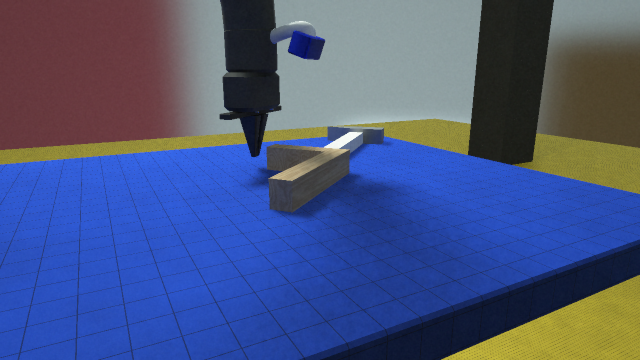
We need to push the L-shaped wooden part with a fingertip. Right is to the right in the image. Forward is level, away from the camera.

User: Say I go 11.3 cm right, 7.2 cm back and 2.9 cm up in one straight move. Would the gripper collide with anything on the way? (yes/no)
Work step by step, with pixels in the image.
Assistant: Path of the gripper's tip: [255, 156] to [355, 142]
Height above the table: 1.4 cm to 4.3 cm
After 1.3 cm, a finger hits the L-shaped wooden part at [268, 146].
Answer: yes
